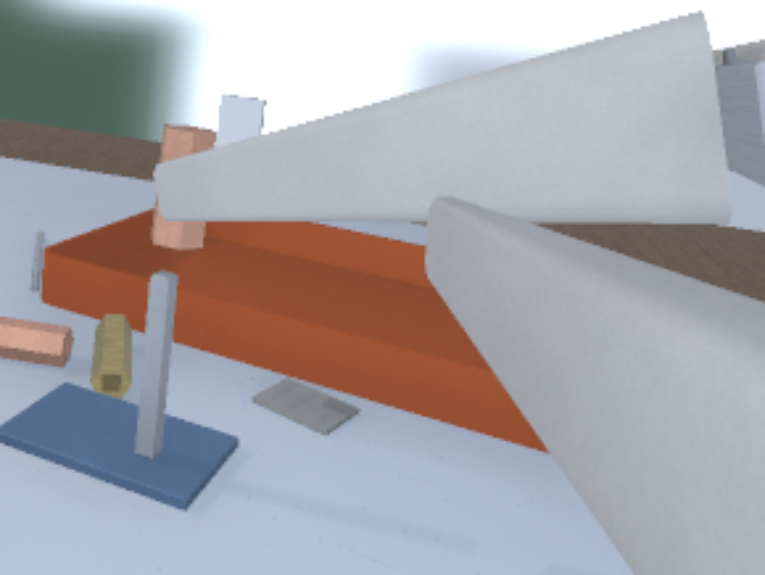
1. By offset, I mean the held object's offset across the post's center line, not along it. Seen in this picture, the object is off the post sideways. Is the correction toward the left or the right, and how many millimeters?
Toward the left, 2.6 mm
